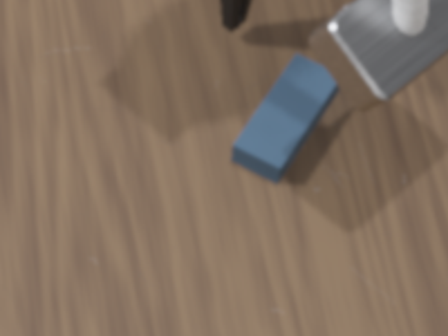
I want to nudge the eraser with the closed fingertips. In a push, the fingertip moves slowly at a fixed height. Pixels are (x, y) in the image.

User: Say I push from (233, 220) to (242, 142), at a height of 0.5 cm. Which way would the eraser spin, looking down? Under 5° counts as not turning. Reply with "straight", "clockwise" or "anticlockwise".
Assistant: clockwise
